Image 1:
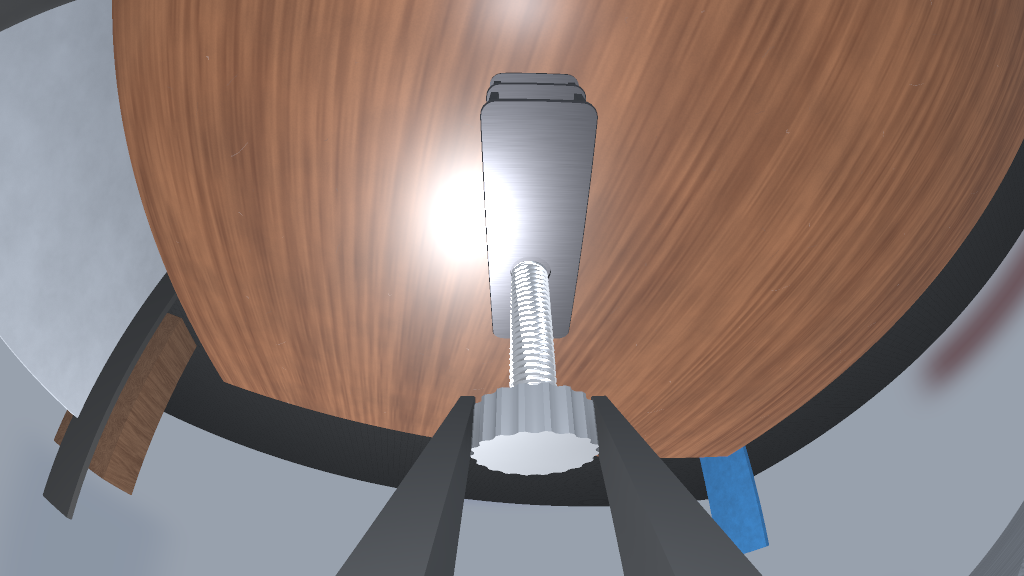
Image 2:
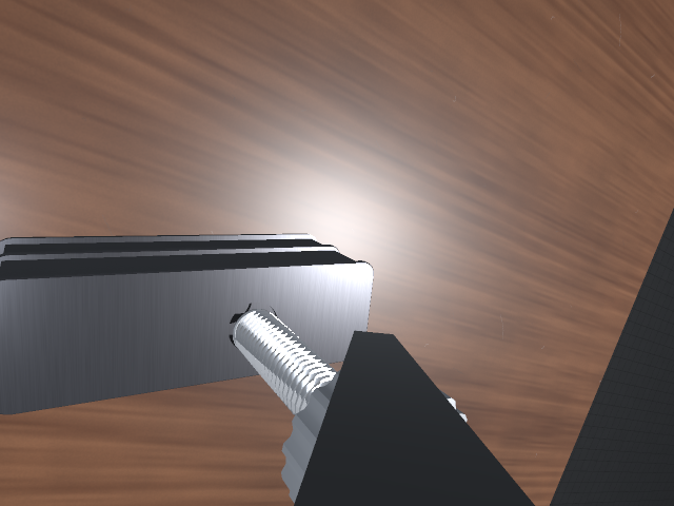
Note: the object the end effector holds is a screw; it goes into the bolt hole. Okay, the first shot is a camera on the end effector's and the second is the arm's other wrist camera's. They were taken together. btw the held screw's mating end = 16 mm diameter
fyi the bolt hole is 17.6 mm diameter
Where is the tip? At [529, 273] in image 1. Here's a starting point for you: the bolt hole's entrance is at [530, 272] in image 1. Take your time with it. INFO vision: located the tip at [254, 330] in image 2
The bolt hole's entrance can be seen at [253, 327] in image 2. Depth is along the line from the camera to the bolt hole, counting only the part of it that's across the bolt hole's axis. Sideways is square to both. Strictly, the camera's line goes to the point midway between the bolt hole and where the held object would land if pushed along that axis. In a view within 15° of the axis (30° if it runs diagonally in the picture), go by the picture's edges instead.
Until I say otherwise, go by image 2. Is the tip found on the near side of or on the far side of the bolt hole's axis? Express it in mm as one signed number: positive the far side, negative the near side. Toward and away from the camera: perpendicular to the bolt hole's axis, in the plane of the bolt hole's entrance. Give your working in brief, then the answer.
Image 2: tip at [254, 330], bolt hole at [253, 327]
Image 1: tip at [529, 273], bolt hole at [530, 272]
Let g be the gap along the axis, d the offset away from image 2's camera, and s the offset to the right in image 2
s ≈ -0.5 mm
In image 2 it looks 0.9 mm out along the axis: 0.51 g + 0.86 d = 0.9
In image 1 it looks -0.6 mm across the axis (right is positive): -0.77 d + 0.64 s = -0.6
Solving: g = 1.2 mm, d = 0.4 mm
Answer: 0.4
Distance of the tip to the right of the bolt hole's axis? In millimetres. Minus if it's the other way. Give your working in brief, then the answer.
Tip at [254, 330], bolt hole at [253, 327]
Gap along the axis ≈ 1.2 mm
Pushed straight in, it lands at [253, 328]
Its miss has a component of 1.4 px left
Scale that way ≈ 3.05 px/mm
Offset = 1.4 / 3.05 = 0.5 mm
Answer: -0.5
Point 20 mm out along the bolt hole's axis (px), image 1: [531, 305]
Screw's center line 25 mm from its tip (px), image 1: [530, 317]
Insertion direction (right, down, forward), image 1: [0.01, -0.69, 0.72]
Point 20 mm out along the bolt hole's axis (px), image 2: [277, 351]
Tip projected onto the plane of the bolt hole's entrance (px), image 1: [529, 271]
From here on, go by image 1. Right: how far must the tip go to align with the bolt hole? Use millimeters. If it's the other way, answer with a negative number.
0.6
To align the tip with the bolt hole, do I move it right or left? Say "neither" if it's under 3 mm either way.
neither
